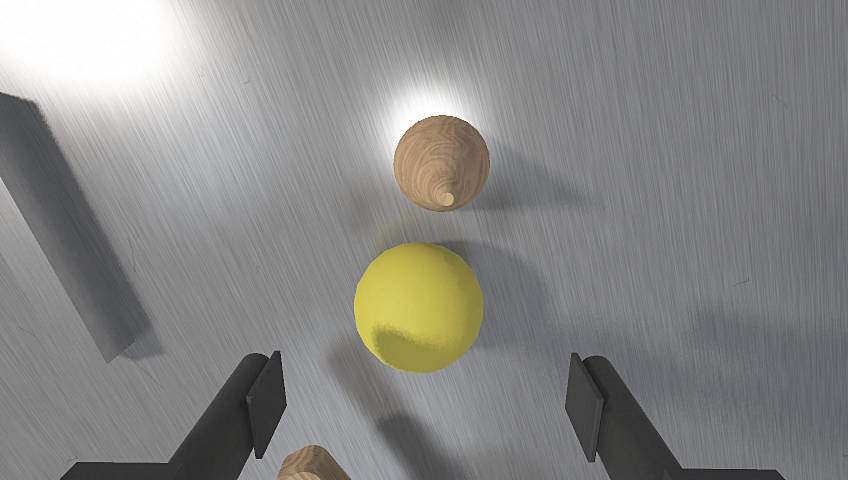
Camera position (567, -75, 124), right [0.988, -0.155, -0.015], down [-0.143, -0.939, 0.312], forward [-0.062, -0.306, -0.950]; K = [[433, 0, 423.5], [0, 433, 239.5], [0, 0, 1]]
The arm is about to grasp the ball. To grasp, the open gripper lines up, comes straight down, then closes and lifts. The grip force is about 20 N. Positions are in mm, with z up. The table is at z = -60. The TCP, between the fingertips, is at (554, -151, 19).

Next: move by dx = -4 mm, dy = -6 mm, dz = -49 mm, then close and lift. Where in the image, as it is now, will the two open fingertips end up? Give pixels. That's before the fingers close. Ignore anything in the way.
(316, 318) and (520, 319)

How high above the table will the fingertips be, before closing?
30 mm

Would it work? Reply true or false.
true
